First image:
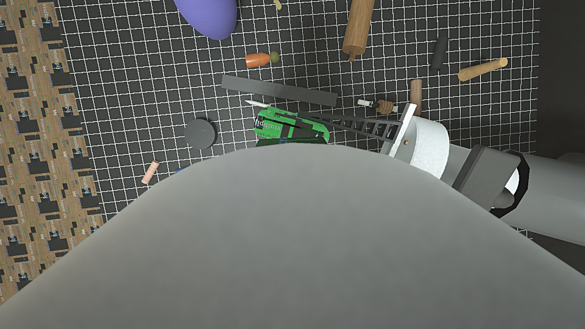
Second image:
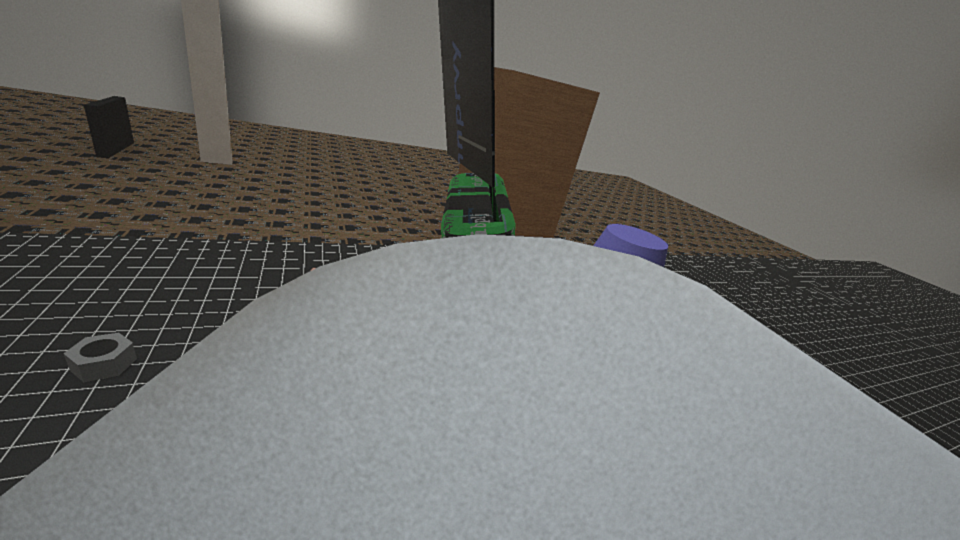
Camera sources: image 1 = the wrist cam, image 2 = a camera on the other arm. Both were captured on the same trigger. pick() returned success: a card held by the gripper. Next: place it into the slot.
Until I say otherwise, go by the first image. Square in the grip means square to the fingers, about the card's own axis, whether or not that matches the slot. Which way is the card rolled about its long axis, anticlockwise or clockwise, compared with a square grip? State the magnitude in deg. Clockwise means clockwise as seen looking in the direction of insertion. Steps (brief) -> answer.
Across its tip, its midline runs from (260,139) to (321,136)
Square in the fingers, that would run from (260,139) to (321,136)
So it's rolled about 0°
Answer: 0°

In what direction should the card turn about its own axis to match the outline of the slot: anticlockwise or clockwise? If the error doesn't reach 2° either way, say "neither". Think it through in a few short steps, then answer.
Across its tip, its midline runs from (260,139) to (321,136)
Matched to the slot, that would run from (261,130) to (320,145)
So it's rolled about 17° anticlockwise
Answer: Clockwise

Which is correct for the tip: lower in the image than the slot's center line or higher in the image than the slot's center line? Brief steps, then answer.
Tip at (291,138), slot at (293,126)
Gap along the axis ≈ 9.2 mm
Pushed straight in, it lands at (291,135)
Its miss has a component of 9.4 px toward the bottom of the picture
Scale that way ≈ 1.13 px/mm
Offset = 9.4 / 1.13 = 8.3 mm
Answer: Lower

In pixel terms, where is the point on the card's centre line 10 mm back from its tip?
(291,141)

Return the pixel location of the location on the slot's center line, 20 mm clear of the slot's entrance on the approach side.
(294,131)

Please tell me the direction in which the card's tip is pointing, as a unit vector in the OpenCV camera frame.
[-0.01, -0.34, 0.94]

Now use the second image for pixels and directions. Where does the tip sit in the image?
(466,167)

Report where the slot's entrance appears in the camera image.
(492,193)

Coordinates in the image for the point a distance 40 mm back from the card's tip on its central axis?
(461,28)

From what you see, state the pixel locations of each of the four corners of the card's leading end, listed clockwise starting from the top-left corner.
(448,154), (450,154), (493,186), (490,186)

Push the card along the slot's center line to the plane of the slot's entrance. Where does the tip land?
(468,194)

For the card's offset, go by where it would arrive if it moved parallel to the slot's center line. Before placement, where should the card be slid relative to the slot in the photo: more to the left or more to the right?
It should be slid more to the right.

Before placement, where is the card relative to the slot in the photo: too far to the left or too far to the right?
It's too far to the left.
